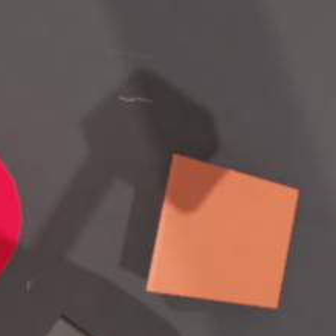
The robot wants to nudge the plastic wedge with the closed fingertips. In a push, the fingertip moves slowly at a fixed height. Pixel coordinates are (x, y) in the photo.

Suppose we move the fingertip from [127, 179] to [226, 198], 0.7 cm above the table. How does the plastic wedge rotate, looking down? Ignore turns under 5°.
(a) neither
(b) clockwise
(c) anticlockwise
b
